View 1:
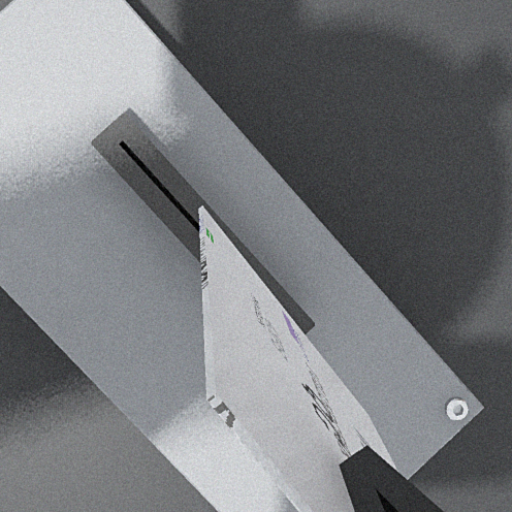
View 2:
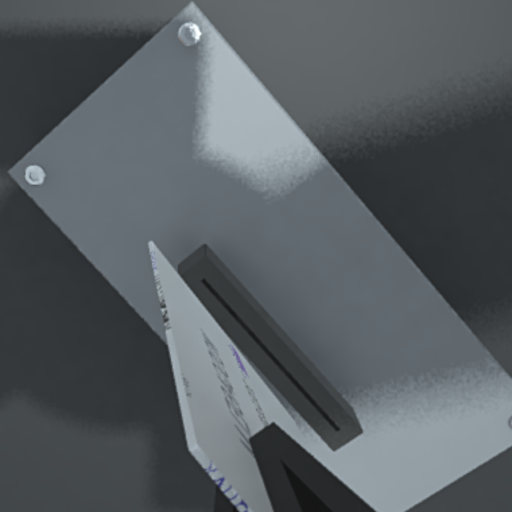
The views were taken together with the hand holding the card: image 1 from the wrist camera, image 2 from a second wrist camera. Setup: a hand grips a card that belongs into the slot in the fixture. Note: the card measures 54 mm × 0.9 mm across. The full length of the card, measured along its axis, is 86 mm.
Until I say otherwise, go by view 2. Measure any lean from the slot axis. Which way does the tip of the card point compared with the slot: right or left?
Left
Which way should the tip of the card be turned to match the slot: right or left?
Right
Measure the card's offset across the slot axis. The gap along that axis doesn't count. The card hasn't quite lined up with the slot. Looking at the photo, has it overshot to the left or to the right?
It has overshot to the left.
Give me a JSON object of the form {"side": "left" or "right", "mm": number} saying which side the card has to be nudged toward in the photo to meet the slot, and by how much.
{"side": "right", "mm": 10.3}
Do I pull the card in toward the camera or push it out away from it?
Push it out away from the camera, 16.4 mm.
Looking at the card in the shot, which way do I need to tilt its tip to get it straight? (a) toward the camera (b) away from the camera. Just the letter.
a
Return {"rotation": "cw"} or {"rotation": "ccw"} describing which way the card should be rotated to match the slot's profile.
{"rotation": "ccw"}
